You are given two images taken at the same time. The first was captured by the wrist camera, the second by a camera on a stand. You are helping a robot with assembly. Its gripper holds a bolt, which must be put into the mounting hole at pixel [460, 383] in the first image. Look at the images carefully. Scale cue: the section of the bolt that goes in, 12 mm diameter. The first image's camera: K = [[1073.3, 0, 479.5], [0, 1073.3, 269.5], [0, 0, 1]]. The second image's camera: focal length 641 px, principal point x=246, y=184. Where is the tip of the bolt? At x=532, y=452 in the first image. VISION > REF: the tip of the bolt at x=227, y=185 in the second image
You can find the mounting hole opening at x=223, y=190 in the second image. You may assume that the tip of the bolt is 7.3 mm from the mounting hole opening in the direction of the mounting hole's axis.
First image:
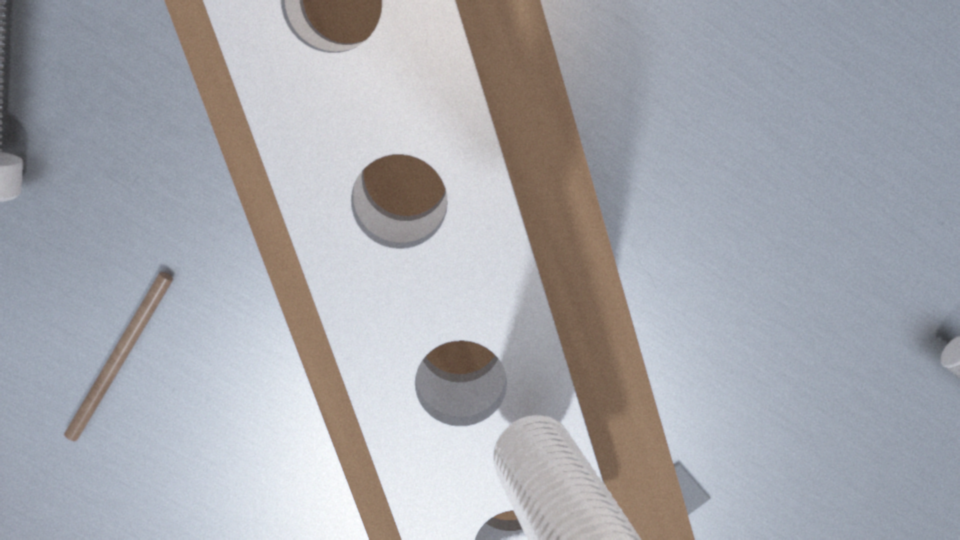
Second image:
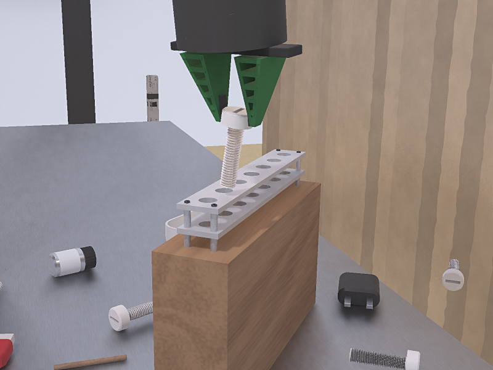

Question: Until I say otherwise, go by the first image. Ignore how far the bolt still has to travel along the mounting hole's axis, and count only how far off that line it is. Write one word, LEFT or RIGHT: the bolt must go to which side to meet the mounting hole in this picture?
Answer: LEFT
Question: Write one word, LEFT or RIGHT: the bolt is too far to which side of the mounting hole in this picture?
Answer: RIGHT
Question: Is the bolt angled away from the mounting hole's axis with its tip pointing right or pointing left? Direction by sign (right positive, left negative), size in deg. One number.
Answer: -10
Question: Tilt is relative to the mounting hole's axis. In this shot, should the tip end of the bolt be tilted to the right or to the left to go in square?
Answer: It should be tilted to the right.
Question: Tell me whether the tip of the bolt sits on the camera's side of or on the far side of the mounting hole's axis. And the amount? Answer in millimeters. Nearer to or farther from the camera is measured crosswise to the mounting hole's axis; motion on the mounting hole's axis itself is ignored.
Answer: Far side, 8.5 mm
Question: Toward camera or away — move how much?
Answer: 8.5 mm toward the camera.
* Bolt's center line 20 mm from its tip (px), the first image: x=571, y=520
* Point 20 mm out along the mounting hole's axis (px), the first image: x=461, y=440
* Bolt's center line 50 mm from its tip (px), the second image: x=237, y=119
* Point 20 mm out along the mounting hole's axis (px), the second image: x=224, y=164
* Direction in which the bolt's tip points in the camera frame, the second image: [-0.15, 0.92, 0.36]
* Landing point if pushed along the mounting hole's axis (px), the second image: x=227, y=195
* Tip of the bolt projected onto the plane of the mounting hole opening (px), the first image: x=528, y=431
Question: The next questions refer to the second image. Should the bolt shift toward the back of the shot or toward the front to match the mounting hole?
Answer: Toward the back
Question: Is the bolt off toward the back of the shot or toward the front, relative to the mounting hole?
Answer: Toward the front
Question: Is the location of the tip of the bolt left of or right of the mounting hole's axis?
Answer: Right
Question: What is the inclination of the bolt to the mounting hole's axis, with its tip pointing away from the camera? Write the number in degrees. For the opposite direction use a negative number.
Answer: 7
